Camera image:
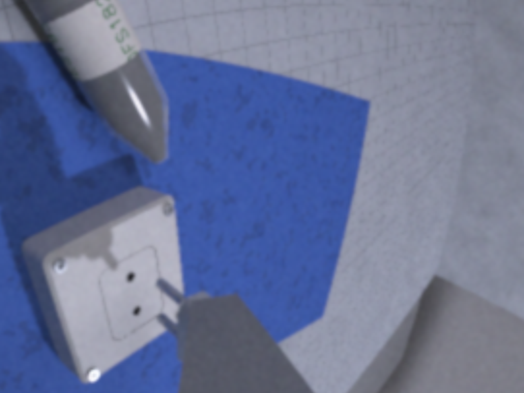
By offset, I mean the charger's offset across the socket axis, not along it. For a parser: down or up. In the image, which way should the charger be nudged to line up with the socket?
down
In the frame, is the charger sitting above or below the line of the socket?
Above
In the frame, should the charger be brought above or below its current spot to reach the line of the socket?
Below
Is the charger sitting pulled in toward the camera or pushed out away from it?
Pulled in toward the camera, 9 mm.
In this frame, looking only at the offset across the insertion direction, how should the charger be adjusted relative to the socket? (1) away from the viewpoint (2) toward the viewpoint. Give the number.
1
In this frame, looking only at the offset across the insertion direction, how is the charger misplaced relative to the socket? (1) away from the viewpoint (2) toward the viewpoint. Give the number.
2
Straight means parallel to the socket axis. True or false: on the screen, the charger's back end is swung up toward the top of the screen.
False
